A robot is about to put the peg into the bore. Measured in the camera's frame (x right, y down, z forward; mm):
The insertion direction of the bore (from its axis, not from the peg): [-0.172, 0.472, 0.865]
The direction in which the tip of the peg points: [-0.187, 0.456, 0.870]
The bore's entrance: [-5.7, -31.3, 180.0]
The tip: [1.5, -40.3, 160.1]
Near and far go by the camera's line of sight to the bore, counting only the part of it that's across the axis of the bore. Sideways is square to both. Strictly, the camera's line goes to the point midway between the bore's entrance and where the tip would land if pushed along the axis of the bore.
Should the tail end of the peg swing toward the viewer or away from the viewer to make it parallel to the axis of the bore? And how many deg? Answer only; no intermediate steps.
0.8 degrees away
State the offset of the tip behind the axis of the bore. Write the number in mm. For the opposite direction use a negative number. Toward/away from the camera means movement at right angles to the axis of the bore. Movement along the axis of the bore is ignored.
-1.0
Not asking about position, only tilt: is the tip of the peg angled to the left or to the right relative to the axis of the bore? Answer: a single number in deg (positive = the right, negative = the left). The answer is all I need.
-1.1
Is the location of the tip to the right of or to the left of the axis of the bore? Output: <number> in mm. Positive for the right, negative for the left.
3.7
